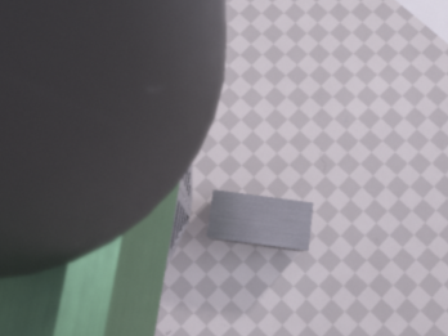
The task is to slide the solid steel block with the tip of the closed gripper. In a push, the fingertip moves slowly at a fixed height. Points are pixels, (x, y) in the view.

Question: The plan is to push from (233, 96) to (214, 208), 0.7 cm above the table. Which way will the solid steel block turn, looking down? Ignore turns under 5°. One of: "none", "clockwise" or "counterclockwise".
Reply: counterclockwise
